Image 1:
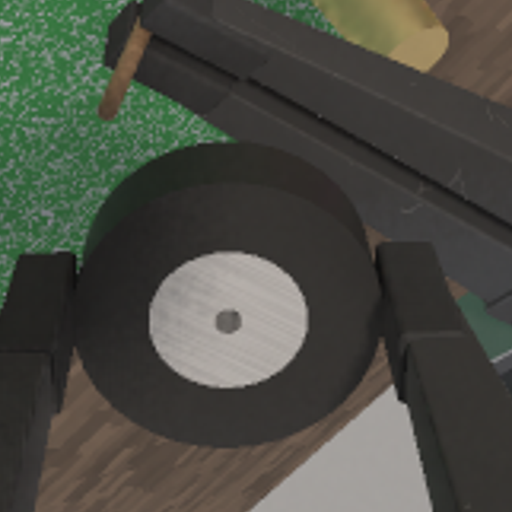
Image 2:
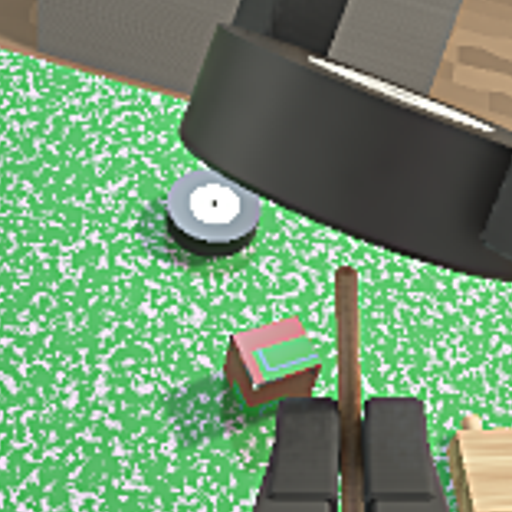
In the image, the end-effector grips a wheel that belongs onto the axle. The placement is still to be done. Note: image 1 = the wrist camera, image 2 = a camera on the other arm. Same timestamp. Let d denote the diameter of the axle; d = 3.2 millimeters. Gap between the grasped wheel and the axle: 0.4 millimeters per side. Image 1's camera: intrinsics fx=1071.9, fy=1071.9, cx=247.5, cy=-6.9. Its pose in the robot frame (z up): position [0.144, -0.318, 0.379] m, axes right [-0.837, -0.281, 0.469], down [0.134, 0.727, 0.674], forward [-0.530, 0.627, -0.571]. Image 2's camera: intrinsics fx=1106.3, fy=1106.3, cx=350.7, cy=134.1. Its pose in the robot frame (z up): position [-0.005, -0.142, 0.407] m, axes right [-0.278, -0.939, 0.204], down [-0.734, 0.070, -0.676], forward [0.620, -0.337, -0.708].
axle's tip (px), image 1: (104, 116)
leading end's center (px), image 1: (227, 268)
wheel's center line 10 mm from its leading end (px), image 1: (227, 307)
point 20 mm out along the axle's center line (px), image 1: (62, 212)
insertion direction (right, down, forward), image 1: [0.20, -0.60, 0.78]
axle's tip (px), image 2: (345, 267)
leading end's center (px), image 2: (358, 203)
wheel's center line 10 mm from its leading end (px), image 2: (390, 121)
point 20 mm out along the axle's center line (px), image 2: (341, 123)
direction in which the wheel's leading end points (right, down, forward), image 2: [-0.36, 0.93, 0.10]
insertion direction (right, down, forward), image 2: [0.03, 0.99, 0.13]
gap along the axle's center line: 14 mm
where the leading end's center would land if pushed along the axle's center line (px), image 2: (361, 323)
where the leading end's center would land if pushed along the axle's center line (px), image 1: (245, 199)

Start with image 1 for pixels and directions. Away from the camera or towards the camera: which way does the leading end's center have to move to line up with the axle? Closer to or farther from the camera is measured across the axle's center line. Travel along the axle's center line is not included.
towards

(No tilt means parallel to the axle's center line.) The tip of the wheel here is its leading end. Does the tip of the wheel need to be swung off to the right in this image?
Yes.

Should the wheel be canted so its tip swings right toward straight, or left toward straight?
Right

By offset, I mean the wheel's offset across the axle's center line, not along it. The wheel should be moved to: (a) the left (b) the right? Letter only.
a

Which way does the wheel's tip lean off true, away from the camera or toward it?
Away

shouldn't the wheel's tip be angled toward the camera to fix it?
yes
